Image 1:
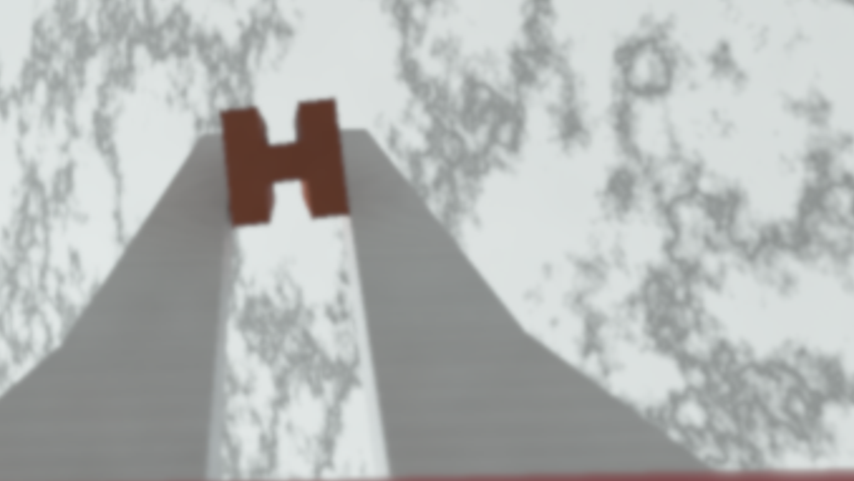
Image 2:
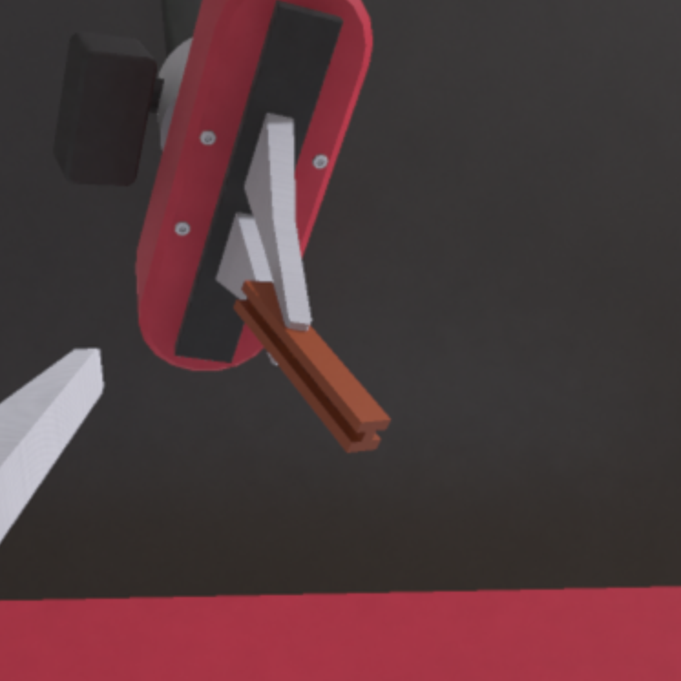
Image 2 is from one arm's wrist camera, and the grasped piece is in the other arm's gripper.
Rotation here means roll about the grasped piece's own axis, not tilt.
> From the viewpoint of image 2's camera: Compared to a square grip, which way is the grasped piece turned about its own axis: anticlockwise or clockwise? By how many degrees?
clockwise, 4 deg
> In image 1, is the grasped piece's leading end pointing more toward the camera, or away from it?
away
